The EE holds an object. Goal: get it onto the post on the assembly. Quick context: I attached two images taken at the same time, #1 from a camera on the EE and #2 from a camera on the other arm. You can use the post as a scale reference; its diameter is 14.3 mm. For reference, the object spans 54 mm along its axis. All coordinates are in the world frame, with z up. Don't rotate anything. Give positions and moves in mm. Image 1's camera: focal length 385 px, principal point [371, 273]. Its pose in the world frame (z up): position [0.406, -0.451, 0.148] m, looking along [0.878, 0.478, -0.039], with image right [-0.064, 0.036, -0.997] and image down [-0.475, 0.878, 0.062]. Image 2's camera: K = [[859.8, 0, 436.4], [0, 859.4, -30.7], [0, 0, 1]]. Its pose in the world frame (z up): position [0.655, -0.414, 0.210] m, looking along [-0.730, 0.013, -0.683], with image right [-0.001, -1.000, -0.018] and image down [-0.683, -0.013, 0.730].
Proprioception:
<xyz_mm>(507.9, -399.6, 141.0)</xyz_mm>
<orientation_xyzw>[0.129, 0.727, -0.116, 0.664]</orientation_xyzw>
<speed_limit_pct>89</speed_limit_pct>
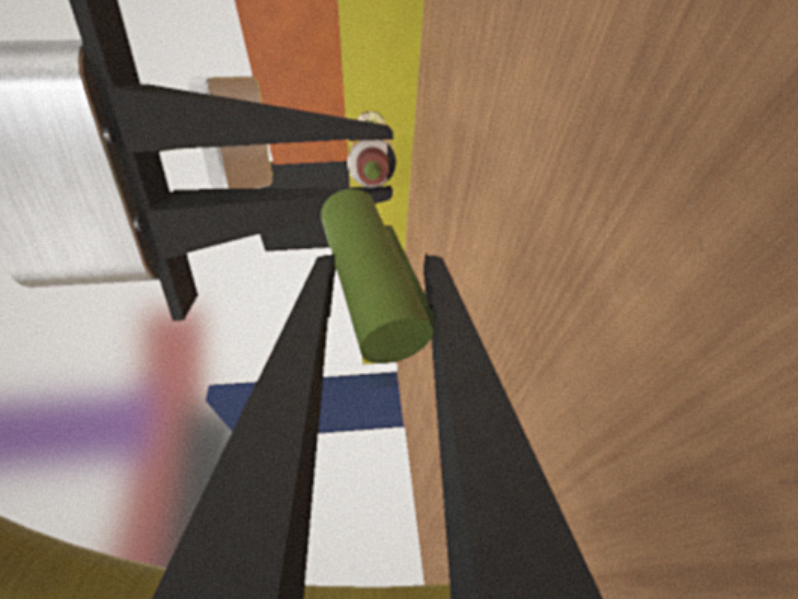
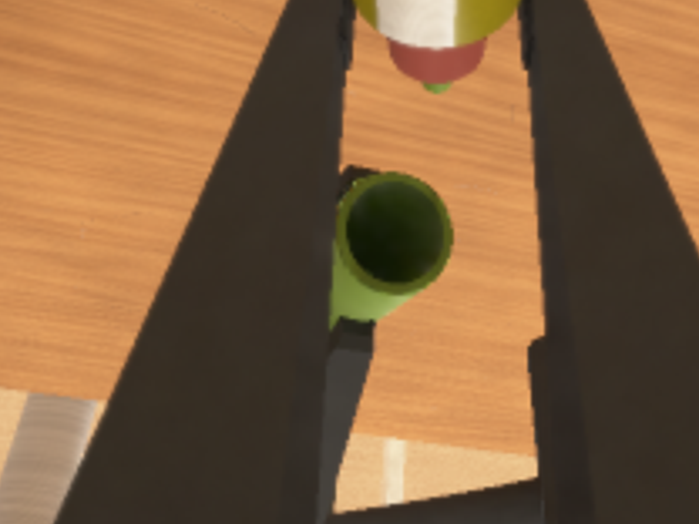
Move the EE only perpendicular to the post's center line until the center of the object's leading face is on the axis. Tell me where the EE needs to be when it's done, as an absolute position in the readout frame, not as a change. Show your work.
Now at (507.9, -399.6, 141.0)
Move by (-0.5, -6.1, -8.9)
x: 507.9 - 0.5 = 507.4
y: -399.6 - 6.1 = -405.7
z: 141.0 - 8.9 = 132.1
Answer: (507.4, -405.7, 132.1)
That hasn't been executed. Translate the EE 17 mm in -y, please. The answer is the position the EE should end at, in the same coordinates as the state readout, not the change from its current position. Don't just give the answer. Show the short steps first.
Now at (507.9, -399.6, 141.0)
Move by (0.0, -17.0, 0.0)
x: 507.9 + 0.0 = 507.9
y: -399.6 - 17.0 = -416.6
z: 141.0 + 0.0 = 141.0
Answer: (507.9, -416.6, 141.0)
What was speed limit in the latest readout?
89%
